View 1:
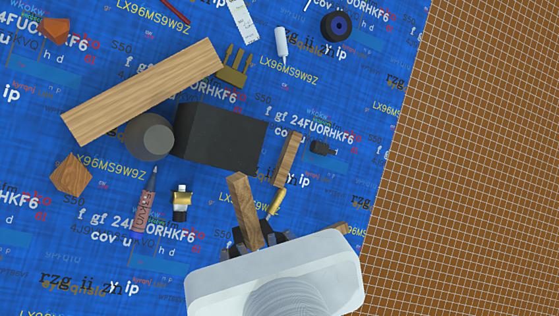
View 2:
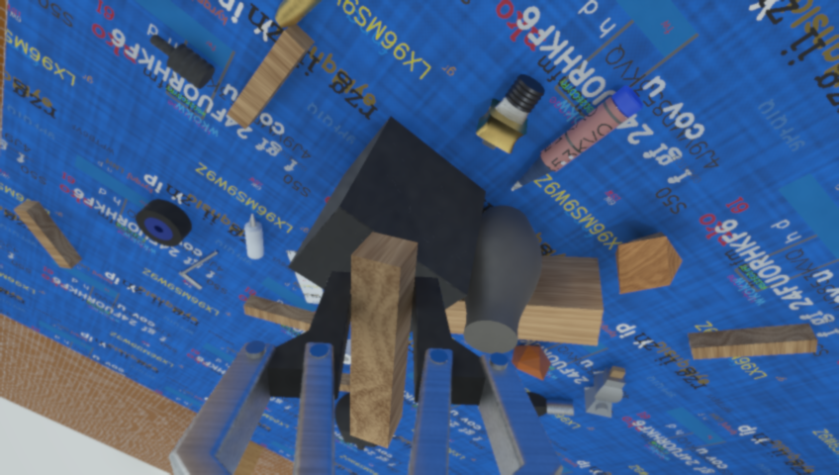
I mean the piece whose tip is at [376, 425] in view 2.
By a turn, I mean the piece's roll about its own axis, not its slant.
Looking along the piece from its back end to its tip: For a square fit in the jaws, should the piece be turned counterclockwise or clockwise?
counterclockwise
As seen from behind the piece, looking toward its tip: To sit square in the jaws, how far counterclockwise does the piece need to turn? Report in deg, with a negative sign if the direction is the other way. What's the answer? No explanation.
20
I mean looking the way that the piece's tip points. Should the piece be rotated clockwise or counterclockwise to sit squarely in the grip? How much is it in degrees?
counterclockwise, 20 degrees
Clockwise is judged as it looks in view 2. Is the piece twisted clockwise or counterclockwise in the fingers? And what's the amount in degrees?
clockwise, 20 degrees
